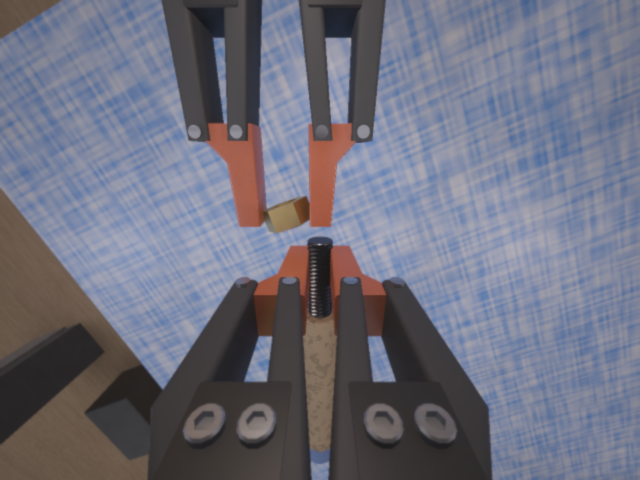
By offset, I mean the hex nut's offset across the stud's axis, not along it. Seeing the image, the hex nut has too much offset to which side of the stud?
The left
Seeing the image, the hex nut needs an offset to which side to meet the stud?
The right
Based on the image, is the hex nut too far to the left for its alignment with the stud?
Yes
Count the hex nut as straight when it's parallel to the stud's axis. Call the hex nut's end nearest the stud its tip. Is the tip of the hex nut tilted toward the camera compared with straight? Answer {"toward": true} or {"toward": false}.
{"toward": true}
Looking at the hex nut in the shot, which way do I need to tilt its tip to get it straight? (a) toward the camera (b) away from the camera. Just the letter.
b
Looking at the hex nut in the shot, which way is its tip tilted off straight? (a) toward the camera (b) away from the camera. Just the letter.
a
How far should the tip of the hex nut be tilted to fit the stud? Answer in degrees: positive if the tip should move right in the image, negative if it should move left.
-19°
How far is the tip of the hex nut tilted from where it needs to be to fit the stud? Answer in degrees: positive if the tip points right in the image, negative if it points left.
+19°
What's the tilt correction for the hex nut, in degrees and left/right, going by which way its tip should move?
19° left
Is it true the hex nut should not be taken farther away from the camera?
Yes
